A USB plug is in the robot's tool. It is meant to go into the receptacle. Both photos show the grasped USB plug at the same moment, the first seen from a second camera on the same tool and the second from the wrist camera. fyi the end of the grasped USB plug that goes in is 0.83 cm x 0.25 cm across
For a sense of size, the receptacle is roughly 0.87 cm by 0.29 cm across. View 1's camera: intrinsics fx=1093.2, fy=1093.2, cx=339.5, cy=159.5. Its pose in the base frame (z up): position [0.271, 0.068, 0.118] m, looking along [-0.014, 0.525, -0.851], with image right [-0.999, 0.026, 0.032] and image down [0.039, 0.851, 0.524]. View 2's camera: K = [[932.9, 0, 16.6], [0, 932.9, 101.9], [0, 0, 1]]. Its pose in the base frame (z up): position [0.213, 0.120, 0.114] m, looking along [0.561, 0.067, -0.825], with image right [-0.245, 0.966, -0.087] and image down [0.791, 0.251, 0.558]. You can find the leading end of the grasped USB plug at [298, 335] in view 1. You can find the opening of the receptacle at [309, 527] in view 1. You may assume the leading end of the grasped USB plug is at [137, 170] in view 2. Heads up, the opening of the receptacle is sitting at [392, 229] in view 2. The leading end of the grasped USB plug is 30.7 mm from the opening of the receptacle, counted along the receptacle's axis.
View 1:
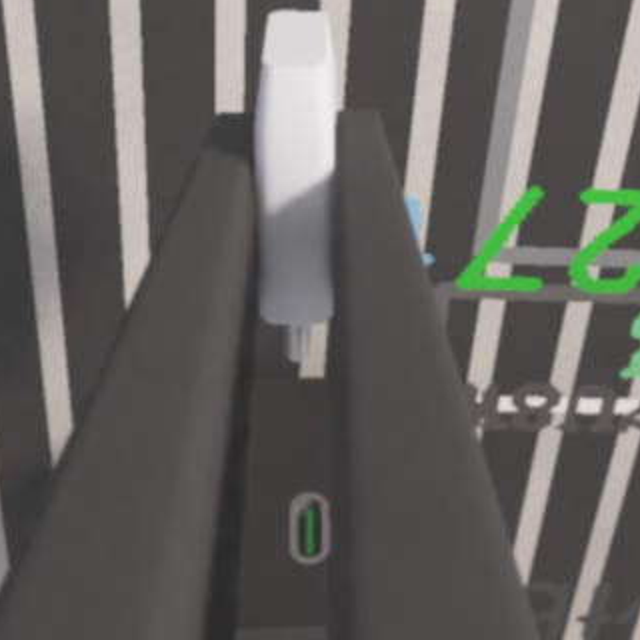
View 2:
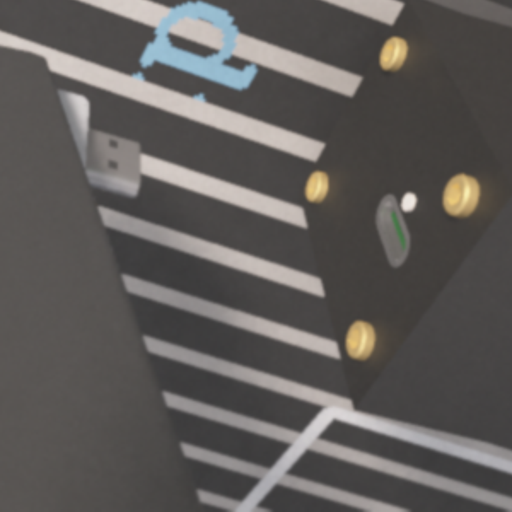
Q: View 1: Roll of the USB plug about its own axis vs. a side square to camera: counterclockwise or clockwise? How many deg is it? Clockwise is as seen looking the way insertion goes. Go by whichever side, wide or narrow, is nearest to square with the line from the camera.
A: Clockwise, 2°
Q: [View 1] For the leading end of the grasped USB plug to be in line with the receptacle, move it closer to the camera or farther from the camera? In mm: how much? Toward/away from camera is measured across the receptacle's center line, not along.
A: Farther, 1.3 mm
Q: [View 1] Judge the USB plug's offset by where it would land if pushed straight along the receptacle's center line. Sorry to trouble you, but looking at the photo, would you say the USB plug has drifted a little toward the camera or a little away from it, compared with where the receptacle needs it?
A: toward
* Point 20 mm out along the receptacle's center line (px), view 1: [302, 403]
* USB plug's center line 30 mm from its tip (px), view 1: [296, 74]
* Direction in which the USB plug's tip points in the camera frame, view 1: [-0.01, 0.85, 0.52]
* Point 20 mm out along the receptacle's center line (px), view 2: [227, 187]
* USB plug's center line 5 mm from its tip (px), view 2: [95, 158]
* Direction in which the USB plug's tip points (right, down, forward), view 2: [0.96, 0.28, 0.09]
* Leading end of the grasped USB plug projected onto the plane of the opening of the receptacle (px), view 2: [395, 237]
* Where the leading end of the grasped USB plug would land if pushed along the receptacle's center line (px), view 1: [310, 536]
